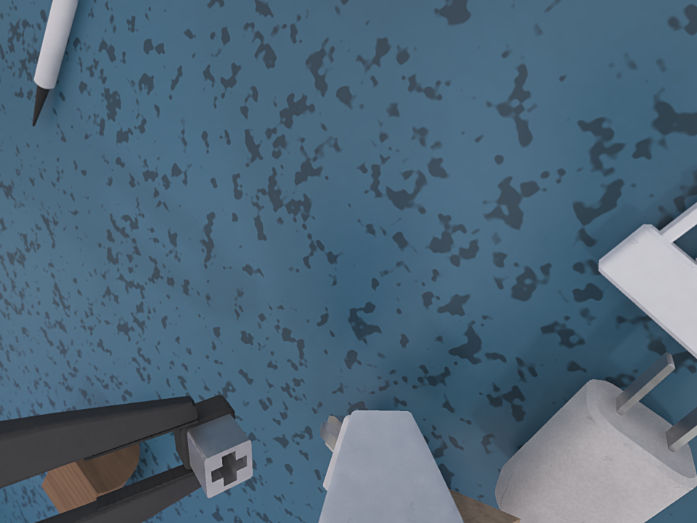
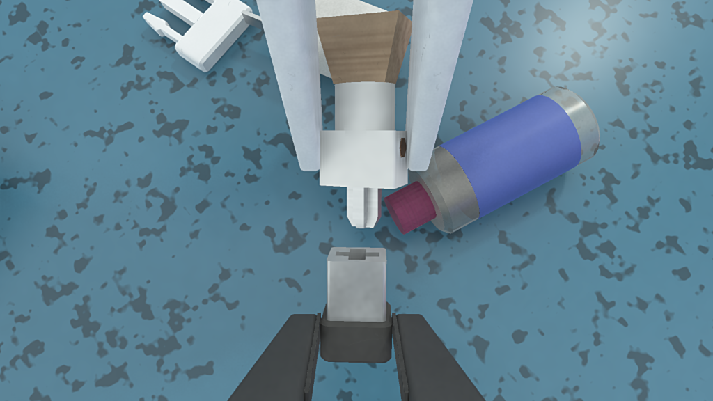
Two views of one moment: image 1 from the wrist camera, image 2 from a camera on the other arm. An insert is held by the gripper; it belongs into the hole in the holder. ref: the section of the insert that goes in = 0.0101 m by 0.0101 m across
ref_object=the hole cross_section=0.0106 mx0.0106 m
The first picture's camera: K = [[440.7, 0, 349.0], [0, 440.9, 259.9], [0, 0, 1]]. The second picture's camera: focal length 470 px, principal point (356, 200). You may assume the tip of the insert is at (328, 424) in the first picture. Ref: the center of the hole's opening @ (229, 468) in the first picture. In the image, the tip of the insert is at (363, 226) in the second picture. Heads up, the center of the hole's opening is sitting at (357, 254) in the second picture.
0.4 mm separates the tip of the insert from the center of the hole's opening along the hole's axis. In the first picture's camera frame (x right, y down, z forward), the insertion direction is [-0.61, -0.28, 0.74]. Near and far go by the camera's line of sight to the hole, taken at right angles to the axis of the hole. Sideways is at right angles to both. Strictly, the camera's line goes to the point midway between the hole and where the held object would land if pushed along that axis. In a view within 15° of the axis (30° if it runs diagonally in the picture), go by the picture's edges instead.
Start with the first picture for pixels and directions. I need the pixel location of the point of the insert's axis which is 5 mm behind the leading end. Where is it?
(337, 433)
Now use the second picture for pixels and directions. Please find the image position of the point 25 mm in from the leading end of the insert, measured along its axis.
(364, 146)
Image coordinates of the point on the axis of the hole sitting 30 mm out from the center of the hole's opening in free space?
(358, 128)
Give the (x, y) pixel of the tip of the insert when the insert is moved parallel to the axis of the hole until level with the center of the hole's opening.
(363, 227)
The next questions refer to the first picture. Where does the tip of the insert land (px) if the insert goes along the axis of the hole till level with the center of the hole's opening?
(328, 424)
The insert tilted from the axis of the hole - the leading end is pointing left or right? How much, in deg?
0°
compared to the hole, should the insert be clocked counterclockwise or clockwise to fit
counterclockwise
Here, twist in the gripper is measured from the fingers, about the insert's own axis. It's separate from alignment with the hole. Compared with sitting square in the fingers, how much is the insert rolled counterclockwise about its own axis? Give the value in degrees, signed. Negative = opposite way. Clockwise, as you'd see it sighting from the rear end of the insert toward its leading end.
-20
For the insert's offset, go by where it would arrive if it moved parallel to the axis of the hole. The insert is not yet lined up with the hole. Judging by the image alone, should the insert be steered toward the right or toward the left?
Toward the left
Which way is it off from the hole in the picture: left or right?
Right
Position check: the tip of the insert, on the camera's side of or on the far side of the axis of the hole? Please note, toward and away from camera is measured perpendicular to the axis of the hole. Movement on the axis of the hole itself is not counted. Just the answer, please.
far side
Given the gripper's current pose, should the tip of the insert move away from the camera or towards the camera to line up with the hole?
towards
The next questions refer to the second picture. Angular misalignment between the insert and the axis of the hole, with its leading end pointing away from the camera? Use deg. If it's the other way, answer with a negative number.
1
